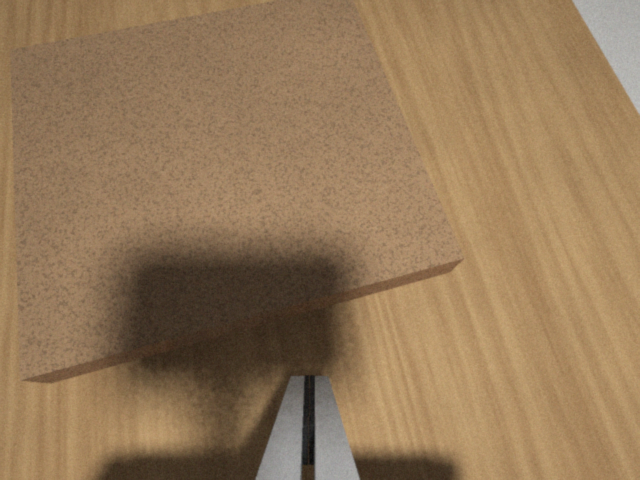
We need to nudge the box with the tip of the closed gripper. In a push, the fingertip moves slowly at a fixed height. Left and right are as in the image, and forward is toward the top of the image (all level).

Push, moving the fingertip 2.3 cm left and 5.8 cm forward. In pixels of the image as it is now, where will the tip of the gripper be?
(260, 258)

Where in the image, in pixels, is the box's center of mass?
(220, 156)

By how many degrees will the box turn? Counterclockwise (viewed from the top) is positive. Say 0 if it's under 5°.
0

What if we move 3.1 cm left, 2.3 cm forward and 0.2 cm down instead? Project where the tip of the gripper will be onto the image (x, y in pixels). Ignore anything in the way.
(237, 335)

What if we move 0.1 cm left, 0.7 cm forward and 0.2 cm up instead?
(306, 372)

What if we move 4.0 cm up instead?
(309, 386)

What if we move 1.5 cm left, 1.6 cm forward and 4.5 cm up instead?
(263, 333)

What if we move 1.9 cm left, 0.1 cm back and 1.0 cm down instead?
(265, 395)
